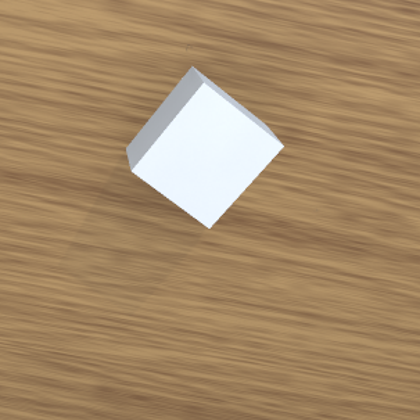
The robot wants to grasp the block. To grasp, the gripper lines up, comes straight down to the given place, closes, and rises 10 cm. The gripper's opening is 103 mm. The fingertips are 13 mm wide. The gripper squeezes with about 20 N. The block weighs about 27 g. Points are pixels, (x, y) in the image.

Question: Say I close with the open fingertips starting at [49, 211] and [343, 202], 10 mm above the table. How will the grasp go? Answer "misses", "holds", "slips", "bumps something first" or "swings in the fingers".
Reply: slips
